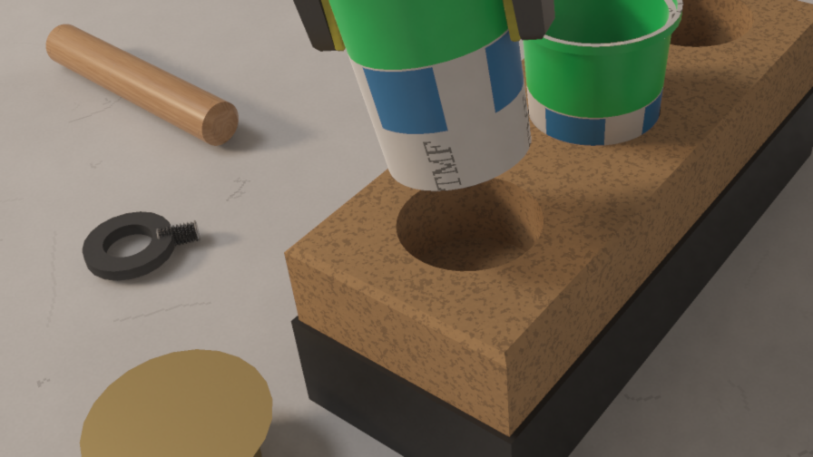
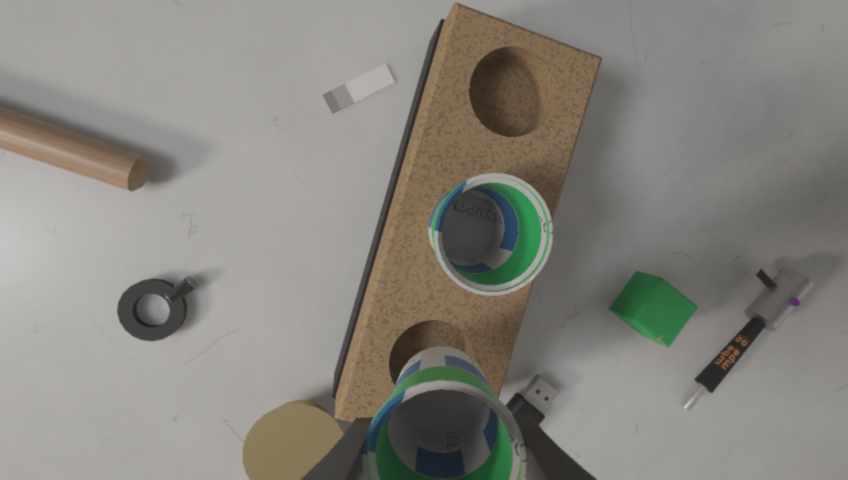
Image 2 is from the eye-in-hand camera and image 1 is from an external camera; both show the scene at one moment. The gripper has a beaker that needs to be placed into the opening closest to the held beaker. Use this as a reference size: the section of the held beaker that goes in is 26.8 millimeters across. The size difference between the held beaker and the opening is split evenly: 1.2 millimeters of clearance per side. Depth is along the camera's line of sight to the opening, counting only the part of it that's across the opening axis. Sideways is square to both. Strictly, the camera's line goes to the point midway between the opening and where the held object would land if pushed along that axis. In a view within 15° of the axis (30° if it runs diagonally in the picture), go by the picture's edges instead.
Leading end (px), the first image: (459, 150)
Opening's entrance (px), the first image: (469, 221)
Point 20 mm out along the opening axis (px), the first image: (463, 138)
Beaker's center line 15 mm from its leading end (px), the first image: (441, 78)
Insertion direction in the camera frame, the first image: [0.09, 0.76, 0.65]
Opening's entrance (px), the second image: (432, 362)
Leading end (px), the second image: (441, 391)
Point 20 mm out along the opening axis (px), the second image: (443, 385)
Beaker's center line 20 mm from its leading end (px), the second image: (442, 417)
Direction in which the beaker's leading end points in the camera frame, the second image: [0.03, -0.03, 1.00]
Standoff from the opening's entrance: 18.8 mm
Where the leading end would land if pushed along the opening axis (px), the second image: (431, 368)
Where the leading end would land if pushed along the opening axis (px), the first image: (464, 227)
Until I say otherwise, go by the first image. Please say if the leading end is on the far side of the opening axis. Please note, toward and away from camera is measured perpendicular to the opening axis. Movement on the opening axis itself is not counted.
No
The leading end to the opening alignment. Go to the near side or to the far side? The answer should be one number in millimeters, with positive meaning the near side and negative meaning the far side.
-1.9
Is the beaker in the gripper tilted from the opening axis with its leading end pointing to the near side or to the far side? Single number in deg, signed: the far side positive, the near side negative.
-7
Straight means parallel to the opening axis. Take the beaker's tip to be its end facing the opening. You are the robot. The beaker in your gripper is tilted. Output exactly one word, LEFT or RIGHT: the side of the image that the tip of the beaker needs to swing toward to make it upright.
LEFT
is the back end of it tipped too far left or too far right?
left
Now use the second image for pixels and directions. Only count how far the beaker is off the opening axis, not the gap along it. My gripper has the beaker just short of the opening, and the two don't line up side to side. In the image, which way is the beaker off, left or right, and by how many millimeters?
Left, 1.1 mm
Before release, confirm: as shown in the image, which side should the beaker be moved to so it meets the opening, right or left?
Right
